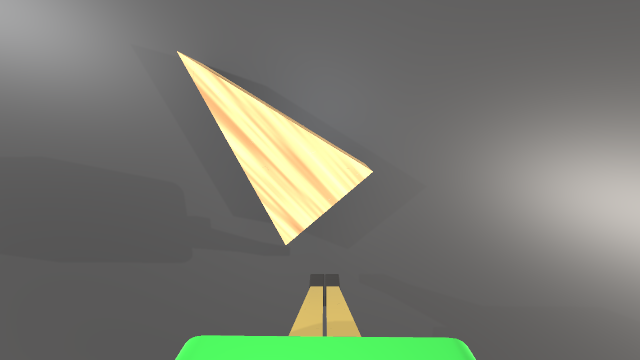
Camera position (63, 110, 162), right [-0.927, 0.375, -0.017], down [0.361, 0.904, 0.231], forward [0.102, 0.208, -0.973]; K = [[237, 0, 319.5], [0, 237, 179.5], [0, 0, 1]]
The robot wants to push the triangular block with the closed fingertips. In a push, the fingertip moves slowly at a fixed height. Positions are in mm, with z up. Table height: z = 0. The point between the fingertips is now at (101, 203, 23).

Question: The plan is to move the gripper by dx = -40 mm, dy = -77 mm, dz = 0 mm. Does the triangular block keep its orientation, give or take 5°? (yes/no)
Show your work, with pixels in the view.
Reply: The push goes from (324, 278) to (339, 149).
In the view, it goes mostly up.
The center of mass is at (285, 158).
The push's line passes right of the center of mass.
Pushing up, right of the center of mass, turns it counterclockwise.
Answer: no

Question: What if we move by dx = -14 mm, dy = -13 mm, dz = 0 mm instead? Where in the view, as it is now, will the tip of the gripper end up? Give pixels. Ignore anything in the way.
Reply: (337, 255)

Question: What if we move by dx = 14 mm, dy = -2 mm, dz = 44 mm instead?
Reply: (296, 342)

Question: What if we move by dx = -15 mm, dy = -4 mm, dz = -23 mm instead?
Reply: (340, 248)
